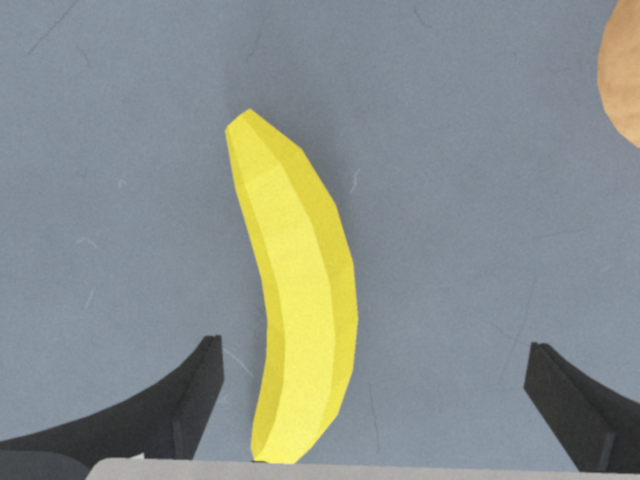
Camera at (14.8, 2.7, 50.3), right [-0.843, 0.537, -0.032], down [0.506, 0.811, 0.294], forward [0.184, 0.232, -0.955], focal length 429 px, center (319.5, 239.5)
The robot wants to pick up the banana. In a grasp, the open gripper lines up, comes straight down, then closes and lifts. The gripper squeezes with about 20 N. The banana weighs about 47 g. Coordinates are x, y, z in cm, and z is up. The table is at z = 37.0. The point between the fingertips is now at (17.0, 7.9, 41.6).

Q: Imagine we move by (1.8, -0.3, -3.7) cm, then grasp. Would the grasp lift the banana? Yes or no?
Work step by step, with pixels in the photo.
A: Open fingertips: (201, 312) and (419, 317)
Their height above the table: 0.9 cm
Way in: clear.
The fingers overlap it by 1.6 cm from their tips.
Width at the pads: 2.8 cm
Once gripped, the pads press on it head-on.
Weight: about 47 g
Center of mass: (297, 317), 0.5 cm horizontally from the middle of where it's gripped
The pads can hold that.
Answer: Yes
